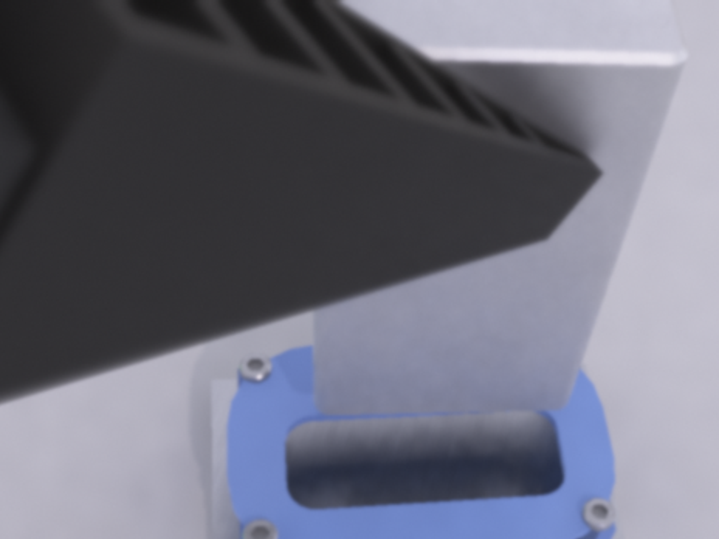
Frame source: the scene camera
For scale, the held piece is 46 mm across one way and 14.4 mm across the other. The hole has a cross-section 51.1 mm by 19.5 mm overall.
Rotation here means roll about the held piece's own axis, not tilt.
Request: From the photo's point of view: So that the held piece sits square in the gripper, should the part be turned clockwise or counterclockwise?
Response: counterclockwise
